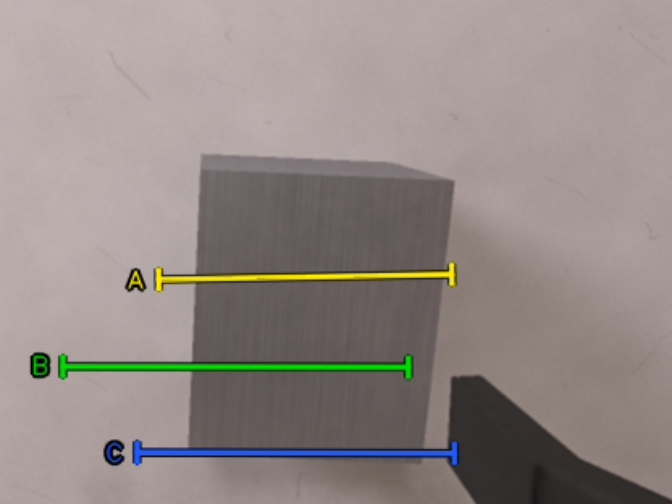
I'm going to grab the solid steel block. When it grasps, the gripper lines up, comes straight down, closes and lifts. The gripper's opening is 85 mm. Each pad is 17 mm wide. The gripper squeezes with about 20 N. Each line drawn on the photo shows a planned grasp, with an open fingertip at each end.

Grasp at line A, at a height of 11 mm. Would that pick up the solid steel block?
Yes
